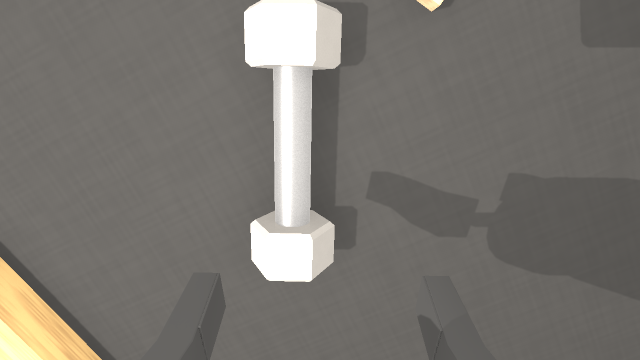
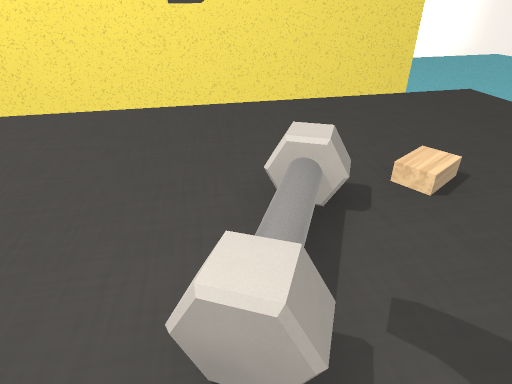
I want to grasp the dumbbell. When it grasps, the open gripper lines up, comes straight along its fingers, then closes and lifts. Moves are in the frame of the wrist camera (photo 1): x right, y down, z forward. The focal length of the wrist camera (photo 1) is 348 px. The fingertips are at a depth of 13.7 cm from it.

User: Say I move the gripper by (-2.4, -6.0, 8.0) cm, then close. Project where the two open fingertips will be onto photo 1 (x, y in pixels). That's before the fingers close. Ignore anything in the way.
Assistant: (221, 153) and (344, 155)

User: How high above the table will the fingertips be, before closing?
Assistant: 3.5 cm

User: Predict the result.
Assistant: It slips out of the fingers as they lift.

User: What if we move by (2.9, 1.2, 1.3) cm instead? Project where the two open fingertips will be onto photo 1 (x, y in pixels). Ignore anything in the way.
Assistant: (298, 308) and (476, 310)

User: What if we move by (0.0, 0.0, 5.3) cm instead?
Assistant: (250, 259) and (391, 261)
